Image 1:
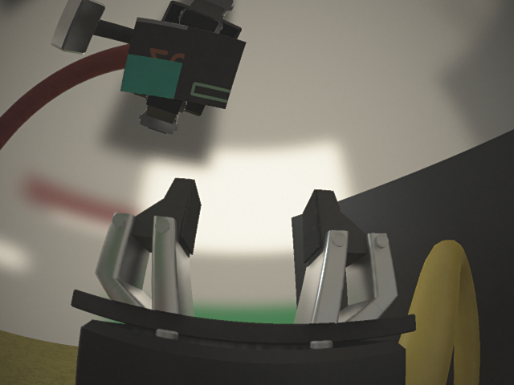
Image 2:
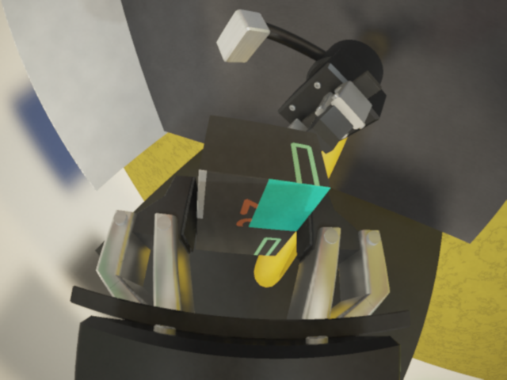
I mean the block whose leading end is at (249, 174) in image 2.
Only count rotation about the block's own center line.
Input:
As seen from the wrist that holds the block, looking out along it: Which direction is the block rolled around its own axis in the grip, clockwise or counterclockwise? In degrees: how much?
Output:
Clockwise, 8°
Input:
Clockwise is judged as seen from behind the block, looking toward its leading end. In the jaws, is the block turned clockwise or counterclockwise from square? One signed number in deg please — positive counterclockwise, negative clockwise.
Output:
-8
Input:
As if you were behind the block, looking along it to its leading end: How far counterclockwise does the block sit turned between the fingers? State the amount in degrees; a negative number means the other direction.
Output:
-8
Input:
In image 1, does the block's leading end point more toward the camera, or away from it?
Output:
Toward
